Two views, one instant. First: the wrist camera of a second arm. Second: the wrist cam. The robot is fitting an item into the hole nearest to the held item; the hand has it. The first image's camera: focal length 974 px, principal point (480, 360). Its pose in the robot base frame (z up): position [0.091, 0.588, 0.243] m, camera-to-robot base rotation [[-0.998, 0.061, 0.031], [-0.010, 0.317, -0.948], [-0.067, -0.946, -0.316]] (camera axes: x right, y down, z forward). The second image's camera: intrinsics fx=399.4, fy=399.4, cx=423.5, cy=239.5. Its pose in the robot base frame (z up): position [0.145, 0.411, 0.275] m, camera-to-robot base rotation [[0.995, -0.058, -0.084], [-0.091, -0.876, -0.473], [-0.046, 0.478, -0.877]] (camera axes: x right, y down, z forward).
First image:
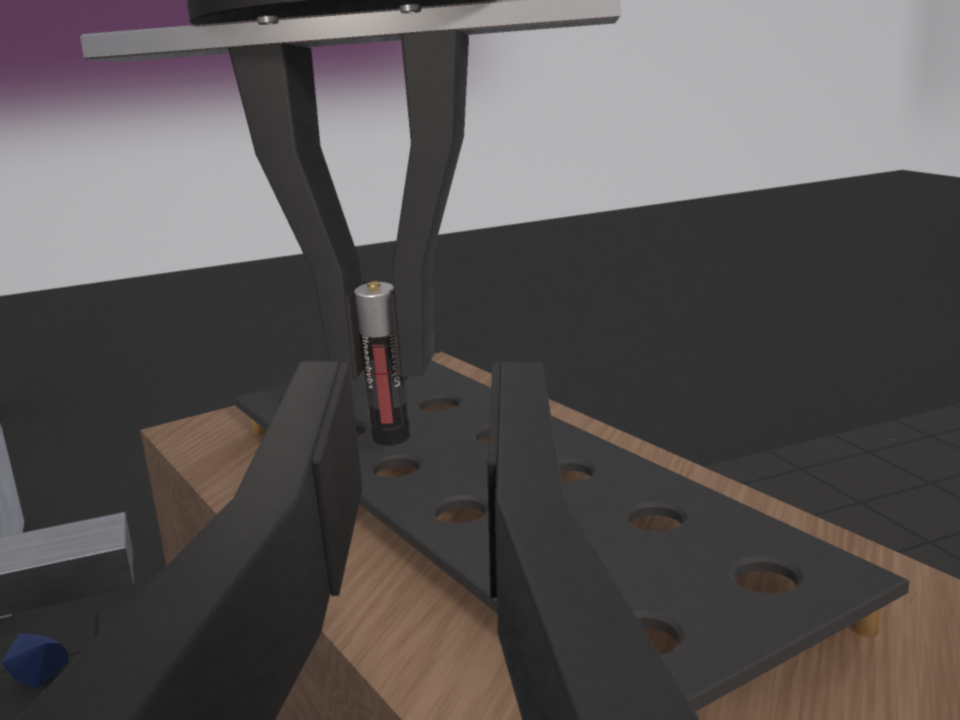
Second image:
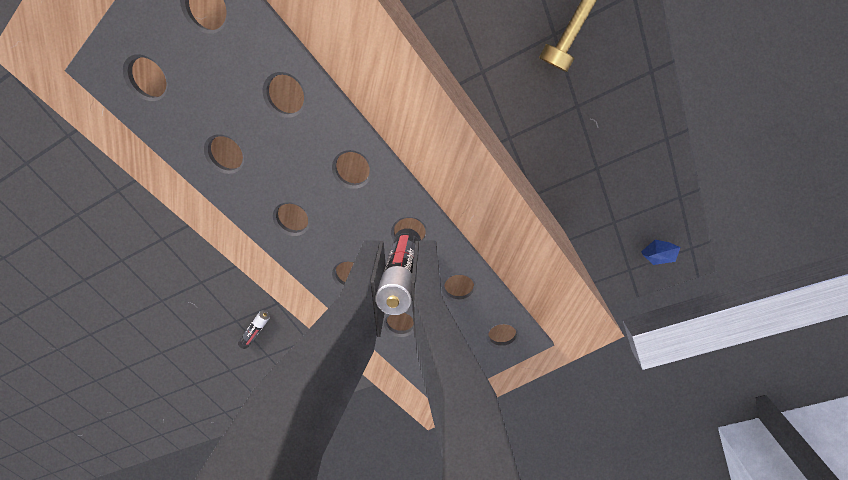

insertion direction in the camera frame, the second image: [0.05, -0.48, 0.88]
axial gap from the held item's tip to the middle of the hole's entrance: 9 mm
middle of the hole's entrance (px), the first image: (396, 465)

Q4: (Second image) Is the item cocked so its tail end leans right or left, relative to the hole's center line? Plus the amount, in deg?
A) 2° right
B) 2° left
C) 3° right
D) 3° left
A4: B

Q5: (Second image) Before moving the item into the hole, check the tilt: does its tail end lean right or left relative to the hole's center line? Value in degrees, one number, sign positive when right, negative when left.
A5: -2

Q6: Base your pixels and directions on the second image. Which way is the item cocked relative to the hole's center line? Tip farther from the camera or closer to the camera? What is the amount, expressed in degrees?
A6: farther, 5°

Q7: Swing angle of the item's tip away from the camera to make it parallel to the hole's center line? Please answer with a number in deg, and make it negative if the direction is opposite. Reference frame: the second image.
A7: -5
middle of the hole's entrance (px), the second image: (409, 233)
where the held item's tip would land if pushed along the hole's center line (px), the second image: (409, 229)
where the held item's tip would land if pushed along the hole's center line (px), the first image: (394, 467)
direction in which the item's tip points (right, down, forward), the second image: [0.06, -0.39, 0.92]
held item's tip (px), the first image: (391, 437)
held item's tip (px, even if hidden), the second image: (407, 240)
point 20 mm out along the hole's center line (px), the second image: (405, 258)

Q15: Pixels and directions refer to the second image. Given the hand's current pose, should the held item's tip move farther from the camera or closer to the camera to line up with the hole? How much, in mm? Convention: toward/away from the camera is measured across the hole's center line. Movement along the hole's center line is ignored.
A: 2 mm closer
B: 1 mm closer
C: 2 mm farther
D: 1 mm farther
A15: C

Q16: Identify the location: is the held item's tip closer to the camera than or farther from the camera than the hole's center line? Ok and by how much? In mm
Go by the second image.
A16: closer, 2 mm
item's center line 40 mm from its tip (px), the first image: (375, 302)
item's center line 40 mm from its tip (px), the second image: (394, 293)
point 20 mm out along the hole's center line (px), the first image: (389, 399)

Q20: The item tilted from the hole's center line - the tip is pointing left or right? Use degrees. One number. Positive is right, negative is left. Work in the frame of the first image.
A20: 1
